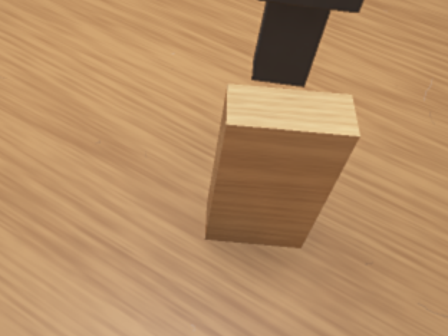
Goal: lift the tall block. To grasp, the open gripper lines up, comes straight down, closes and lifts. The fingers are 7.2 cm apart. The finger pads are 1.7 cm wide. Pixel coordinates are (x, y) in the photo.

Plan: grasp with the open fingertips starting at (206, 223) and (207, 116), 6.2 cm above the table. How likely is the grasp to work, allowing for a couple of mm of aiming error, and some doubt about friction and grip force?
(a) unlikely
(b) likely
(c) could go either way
b
